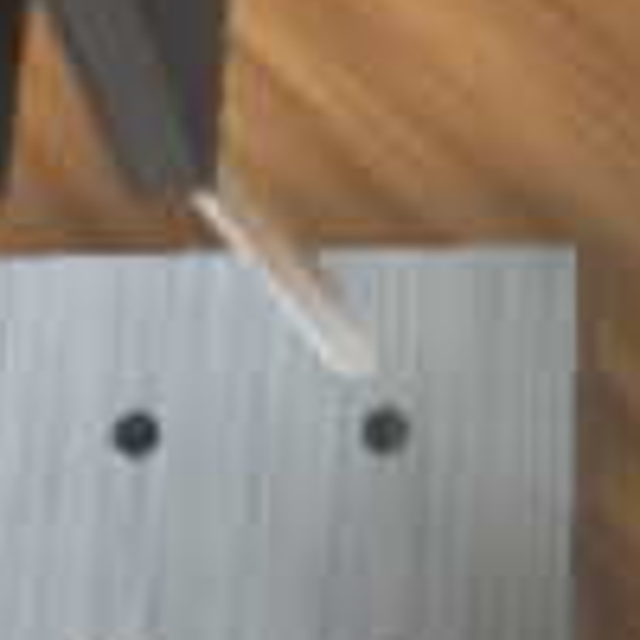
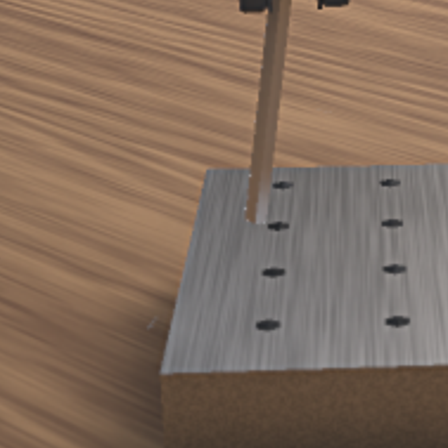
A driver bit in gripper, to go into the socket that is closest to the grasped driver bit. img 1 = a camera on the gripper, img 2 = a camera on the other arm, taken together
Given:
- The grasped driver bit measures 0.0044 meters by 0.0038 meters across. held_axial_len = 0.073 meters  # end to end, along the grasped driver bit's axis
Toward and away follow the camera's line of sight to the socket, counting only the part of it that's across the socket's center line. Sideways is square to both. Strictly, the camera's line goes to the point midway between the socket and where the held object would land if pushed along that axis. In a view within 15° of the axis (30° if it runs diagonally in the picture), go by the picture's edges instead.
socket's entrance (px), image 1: (384, 430)
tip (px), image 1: (356, 357)
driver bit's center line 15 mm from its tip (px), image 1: (290, 270)
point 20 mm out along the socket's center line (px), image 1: (338, 344)
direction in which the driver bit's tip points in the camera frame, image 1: [0.22, 0.32, 0.92]
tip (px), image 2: (255, 219)
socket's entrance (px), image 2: (268, 325)
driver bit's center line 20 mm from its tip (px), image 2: (267, 115)
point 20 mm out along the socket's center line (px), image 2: (264, 222)
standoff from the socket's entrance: 20.1 mm
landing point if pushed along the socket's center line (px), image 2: (259, 322)
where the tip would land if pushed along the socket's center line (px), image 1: (401, 442)
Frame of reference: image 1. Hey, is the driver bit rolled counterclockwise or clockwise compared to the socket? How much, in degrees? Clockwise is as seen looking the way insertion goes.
Hard to tell from this view: somewhere between 5° clockwise and 29° counterclockwise. A closer look or another angle would help.
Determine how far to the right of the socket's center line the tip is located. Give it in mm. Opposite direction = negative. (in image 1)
0.8
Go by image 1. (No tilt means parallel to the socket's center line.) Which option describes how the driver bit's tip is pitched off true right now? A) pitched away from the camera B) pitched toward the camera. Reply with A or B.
B
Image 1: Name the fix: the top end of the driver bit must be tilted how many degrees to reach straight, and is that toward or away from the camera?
7 degrees toward the camera
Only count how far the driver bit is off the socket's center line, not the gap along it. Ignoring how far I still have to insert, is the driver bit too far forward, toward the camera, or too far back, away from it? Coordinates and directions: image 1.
It's too far forward.
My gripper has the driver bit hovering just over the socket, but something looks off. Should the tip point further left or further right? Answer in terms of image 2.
Further right.
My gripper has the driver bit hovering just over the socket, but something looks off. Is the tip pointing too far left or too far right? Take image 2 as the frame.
Too far left.
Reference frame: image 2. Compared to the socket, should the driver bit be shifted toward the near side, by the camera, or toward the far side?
Toward the near side, 1.3 mm.
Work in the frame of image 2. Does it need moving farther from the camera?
No.
